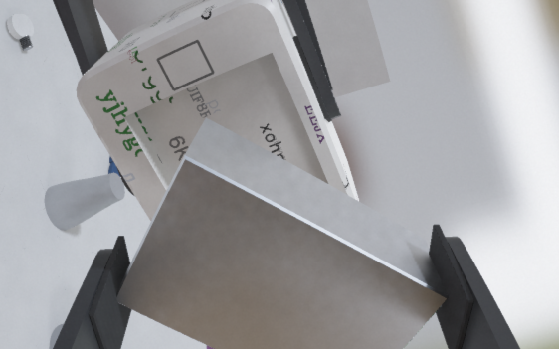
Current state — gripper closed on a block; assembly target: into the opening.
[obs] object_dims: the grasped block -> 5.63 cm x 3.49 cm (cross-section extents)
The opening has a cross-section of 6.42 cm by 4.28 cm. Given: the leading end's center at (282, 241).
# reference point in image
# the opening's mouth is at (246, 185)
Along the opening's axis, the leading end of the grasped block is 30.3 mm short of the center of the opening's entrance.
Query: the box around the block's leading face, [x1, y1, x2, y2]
[144, 119, 422, 339]
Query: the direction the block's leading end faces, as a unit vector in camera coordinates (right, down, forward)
[0.04, -0.48, 0.88]
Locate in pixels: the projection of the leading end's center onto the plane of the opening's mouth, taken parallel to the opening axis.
(279, 179)
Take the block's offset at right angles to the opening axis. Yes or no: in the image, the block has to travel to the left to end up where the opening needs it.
Yes
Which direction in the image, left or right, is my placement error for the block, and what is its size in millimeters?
Right, 9 mm
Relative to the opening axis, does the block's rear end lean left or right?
Left
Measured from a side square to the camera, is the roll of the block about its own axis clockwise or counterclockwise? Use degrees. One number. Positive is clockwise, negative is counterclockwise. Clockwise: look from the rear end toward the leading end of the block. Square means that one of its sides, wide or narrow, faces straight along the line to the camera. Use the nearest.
27
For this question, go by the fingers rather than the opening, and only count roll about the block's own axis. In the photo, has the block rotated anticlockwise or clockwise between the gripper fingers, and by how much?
It has rotated 32° clockwise between the fingers.
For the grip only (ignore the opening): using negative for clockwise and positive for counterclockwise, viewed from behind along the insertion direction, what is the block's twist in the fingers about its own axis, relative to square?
-32°
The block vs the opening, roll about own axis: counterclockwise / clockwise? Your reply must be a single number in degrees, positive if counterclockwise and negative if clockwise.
38
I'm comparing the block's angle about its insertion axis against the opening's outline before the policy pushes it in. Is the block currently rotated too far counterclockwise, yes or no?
Yes.
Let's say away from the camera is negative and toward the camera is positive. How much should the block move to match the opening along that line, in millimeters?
-2 mm
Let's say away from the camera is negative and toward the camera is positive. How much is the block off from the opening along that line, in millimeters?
+2 mm
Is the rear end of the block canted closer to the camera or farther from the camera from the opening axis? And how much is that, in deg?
Closer, 6°
